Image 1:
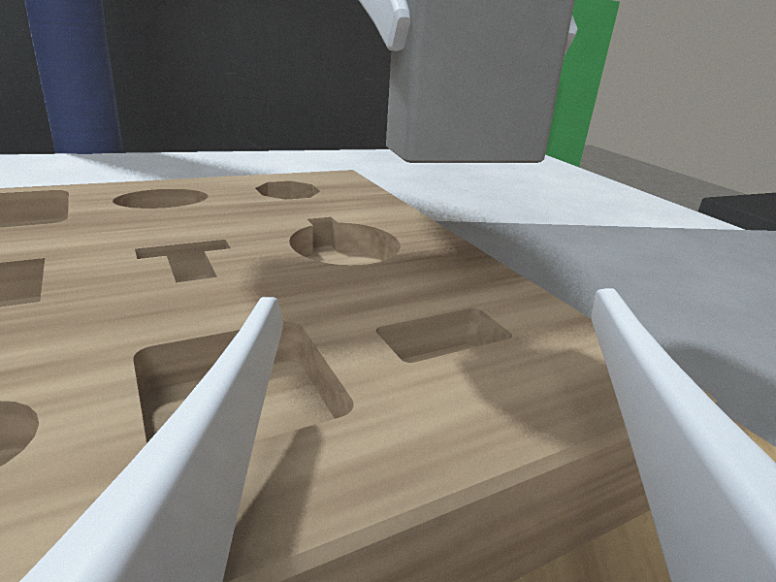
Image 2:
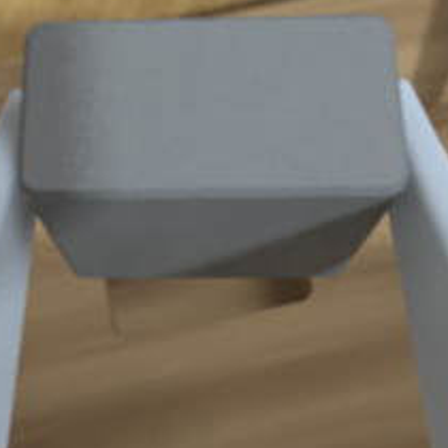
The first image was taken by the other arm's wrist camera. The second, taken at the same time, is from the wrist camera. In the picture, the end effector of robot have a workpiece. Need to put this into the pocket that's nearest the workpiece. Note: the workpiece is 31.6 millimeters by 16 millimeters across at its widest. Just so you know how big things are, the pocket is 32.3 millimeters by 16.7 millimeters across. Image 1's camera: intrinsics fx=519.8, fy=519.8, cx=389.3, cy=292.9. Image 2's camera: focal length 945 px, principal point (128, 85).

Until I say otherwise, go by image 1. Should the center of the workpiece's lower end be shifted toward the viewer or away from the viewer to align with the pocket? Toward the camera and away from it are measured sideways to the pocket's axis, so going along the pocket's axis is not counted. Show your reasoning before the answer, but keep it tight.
Image 1: leading end at (463, 155), pocket at (444, 332)
Image 2: leading end at (205, 210), pocket at (203, 269)
Let g be the gap along the axis, d the offset away from image 1's camera, and s the offset to the right in image 1
s ≈ -1.6 mm
In image 1 it looks 38.6 mm out along the axis: 0.86 g + 0.51 d = 38.6
In image 2 it looks 6.7 mm out along the axis: 0.21 g - 0.88 d + 0.43 s = 6.7
Solving: g = 43.7 mm, d = 2.0 mm
=> toward

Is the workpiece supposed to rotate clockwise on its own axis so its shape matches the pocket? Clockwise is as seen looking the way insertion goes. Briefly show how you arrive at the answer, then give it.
Across its leading end, its midline runs from (396, 154) to (526, 155)
Matched to the pocket, that would run from (402, 158) to (517, 152)
So it's rolled about 12° clockwise
=> no

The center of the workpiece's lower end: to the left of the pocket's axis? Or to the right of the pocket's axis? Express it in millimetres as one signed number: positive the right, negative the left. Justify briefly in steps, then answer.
Leading end at (463, 155), pocket at (444, 332)
Gap along the axis ≈ 43.8 mm
Pushed straight in, it lands at (439, 327)
Its miss has a component of 6.5 px to the left
Scale that way ≈ 3.97 px/mm
Offset = 6.5 / 3.97 = 1.6 mm
=> -1.6
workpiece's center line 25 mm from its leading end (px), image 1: (479, 25)
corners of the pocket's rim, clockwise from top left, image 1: (372, 328), (477, 306), (516, 337), (405, 364)
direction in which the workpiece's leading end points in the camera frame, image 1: [-0.06, 0.89, 0.45]
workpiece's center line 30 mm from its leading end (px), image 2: (207, 123)
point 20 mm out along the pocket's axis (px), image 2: (202, 238)
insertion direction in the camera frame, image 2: [0.08, 0.39, 0.92]
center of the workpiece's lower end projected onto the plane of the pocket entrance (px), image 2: (207, 285)

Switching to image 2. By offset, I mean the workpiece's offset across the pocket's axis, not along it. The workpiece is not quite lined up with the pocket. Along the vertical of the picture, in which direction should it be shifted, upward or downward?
Upward

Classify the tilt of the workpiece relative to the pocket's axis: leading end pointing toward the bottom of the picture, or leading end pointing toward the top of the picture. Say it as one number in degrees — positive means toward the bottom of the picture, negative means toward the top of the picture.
-1

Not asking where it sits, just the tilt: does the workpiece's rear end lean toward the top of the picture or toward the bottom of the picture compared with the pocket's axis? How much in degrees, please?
down, 1°
